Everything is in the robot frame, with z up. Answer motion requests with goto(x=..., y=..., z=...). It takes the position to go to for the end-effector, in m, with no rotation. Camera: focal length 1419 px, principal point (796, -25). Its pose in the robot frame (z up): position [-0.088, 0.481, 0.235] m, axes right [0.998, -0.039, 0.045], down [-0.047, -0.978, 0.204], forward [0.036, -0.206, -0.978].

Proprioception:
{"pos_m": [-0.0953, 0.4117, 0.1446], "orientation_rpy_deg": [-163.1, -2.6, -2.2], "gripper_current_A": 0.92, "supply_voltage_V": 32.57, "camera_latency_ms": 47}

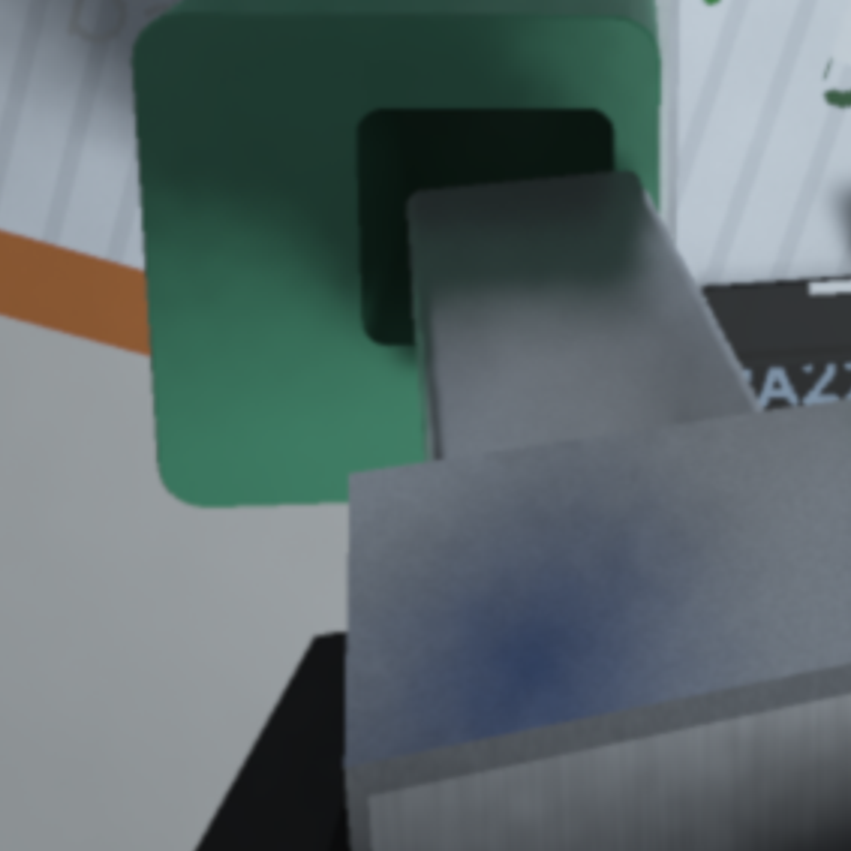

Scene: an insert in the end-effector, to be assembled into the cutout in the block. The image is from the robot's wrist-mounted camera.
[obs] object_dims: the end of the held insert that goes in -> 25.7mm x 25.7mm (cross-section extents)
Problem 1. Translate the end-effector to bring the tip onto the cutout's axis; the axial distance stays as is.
goto(x=-0.0999, y=0.4178, z=0.1450)
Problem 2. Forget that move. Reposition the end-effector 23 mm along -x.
goto(x=-0.1183, y=0.4117, z=0.1446)
